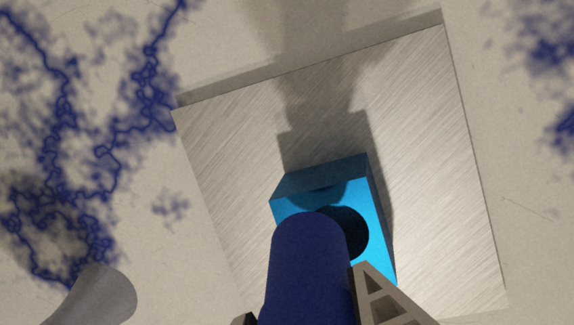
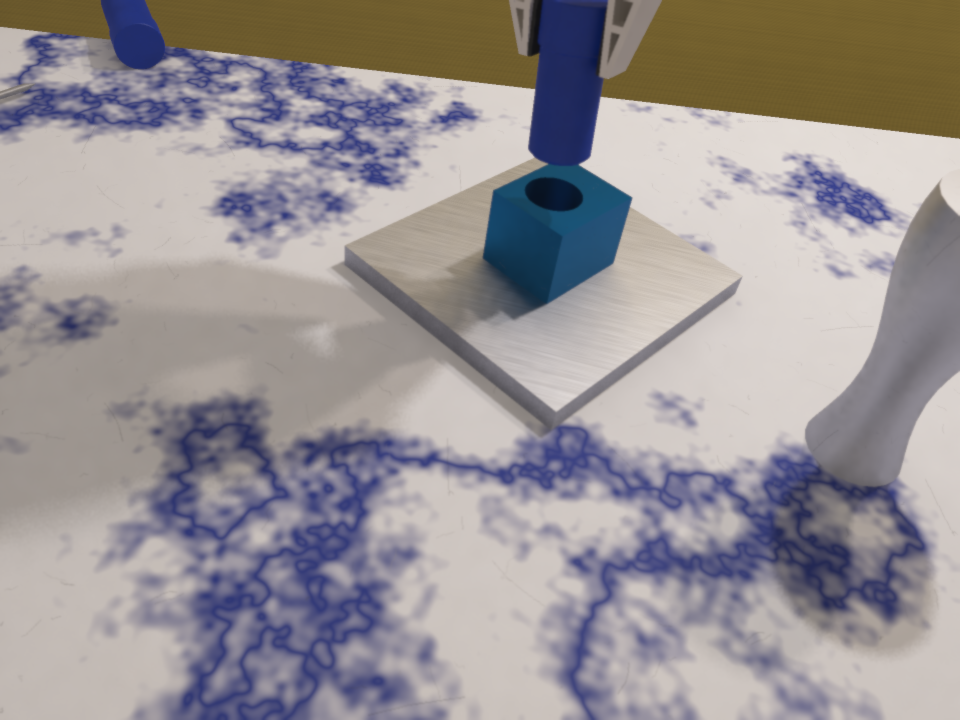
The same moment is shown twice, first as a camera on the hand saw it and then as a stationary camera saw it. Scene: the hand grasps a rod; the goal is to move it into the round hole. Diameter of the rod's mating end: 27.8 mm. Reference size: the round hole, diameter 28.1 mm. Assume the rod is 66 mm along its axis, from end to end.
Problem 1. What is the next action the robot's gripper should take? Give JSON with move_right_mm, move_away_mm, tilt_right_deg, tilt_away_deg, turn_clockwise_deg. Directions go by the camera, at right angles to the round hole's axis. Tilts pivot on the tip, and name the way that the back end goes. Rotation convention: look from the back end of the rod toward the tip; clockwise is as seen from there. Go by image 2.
{"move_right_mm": 1.6, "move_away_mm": 12.4, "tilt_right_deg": 4, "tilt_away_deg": -8, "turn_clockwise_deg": 0}
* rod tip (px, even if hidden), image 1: (308, 243)
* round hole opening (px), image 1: (336, 234)
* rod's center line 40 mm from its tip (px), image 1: (311, 310)
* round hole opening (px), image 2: (553, 193)
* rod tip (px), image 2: (558, 154)
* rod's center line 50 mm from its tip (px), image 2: (575, 38)
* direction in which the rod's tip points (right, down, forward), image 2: [-0.08, 0.81, 0.58]
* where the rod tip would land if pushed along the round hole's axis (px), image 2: (547, 207)
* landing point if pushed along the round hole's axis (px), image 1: (316, 214)

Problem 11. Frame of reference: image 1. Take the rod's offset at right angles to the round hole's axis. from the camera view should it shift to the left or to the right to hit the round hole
to the right

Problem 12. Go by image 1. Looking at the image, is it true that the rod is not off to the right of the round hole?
Yes
